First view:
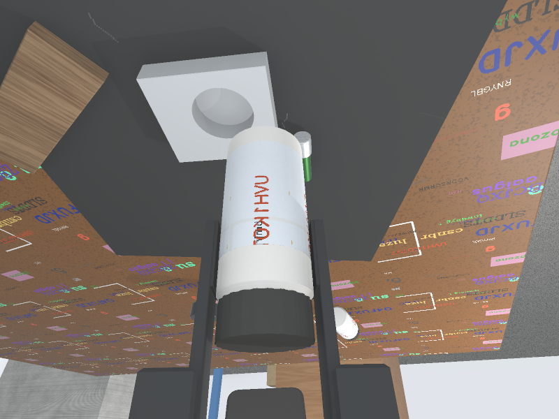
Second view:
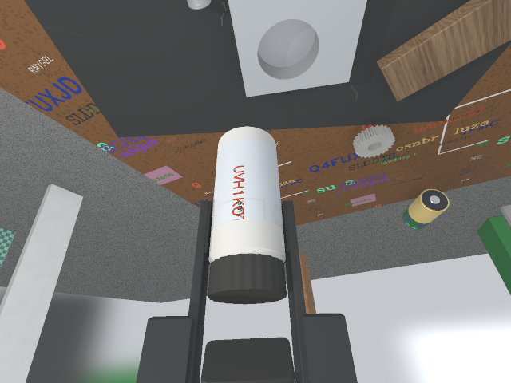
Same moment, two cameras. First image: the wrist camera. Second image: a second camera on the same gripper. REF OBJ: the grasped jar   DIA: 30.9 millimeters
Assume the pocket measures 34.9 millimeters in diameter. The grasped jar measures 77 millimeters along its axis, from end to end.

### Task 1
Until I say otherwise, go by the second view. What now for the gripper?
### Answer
Tilt the grasped jar's back end 2.2 degrees right and 3.3 degrees away from the camera, pivoting on its leading end. Move the grasped jar 29 mm right and 17 mm towards the camera. Then slide it straight in.

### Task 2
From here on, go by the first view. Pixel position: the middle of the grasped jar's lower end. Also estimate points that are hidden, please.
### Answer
(264, 150)

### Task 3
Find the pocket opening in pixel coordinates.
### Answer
(223, 115)

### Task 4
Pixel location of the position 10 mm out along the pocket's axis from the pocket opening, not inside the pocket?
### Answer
(220, 126)

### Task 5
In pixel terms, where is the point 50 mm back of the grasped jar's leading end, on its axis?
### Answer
(264, 259)

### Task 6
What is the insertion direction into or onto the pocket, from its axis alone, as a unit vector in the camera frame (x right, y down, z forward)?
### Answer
[0.03, -0.81, 0.58]

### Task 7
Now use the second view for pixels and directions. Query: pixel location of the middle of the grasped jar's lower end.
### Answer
(247, 145)

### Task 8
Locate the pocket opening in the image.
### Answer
(288, 52)

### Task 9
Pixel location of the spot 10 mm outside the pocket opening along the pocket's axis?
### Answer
(290, 63)

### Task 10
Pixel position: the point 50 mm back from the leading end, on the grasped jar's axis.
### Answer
(247, 231)

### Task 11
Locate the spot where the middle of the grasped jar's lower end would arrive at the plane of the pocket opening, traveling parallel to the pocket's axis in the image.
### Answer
(243, 86)

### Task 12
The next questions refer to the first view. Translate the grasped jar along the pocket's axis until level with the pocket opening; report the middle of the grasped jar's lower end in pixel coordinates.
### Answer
(269, 82)
